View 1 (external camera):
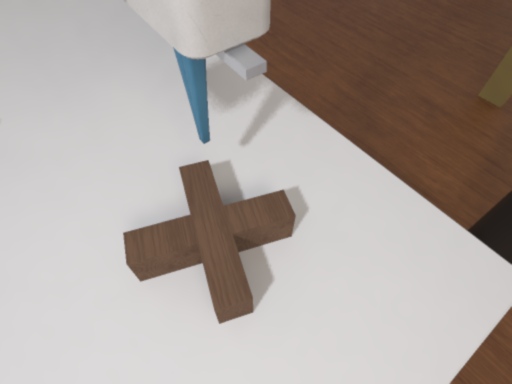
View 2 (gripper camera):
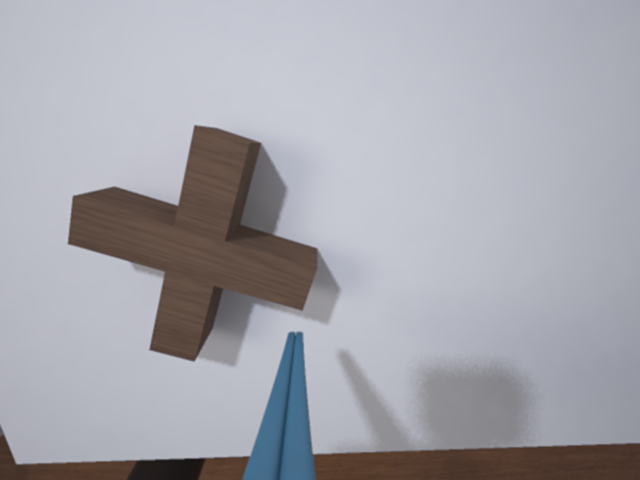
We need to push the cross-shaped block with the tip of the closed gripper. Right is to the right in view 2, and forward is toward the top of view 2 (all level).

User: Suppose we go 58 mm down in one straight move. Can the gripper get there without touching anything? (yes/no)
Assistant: no
